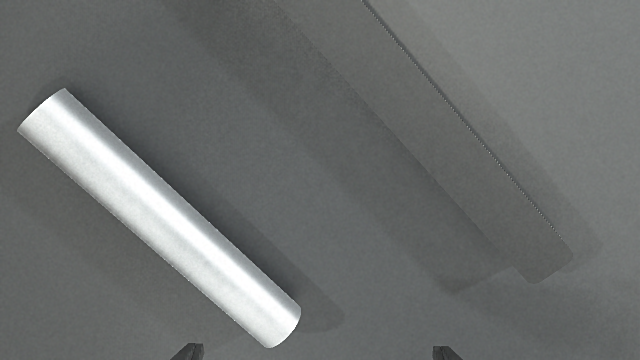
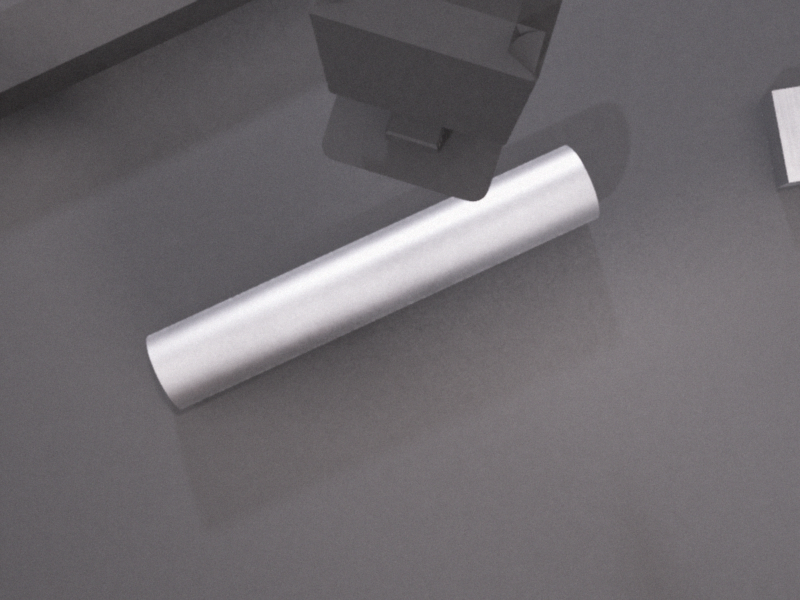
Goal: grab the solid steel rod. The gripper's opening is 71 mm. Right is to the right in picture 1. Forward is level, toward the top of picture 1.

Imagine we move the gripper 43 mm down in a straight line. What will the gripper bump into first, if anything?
Nothing
